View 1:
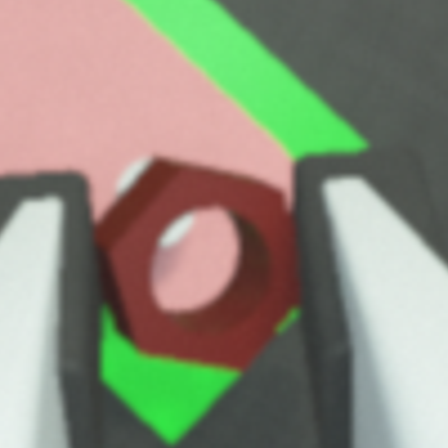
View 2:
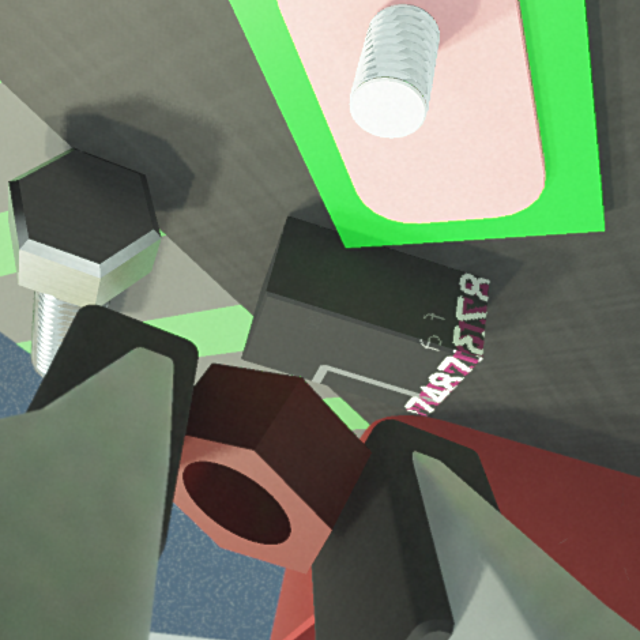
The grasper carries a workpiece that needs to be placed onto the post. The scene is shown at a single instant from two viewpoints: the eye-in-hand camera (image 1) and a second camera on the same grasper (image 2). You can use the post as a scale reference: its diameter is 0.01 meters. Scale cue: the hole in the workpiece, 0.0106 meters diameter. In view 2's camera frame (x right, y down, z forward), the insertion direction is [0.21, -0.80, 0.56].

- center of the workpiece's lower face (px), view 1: [181, 251]
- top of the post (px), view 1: [153, 207]
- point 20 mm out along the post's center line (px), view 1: [150, 229]
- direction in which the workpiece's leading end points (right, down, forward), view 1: [-0.25, -0.06, 0.97]
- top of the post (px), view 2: [387, 110]
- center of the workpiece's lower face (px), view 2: [281, 431]
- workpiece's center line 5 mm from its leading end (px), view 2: [255, 472]
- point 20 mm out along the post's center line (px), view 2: [361, 234]
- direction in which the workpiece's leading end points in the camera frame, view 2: [0.45, -0.61, 0.65]
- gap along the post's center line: 45 mm
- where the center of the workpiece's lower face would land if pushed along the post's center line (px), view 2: [360, 104]
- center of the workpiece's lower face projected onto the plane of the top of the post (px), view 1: [180, 198]
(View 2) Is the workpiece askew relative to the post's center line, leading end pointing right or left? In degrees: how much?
16 deg right
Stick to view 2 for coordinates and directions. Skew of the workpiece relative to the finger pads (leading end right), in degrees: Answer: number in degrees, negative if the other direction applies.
18
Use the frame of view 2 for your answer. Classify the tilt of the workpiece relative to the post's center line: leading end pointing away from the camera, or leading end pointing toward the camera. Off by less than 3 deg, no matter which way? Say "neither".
away
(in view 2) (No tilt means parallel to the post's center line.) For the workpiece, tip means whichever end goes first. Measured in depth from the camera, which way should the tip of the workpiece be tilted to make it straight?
Toward the camera
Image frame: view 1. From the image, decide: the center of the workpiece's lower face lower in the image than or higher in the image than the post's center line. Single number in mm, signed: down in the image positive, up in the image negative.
-1
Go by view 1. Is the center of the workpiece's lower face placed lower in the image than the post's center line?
no
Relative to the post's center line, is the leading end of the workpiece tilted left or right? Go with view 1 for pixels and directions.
left
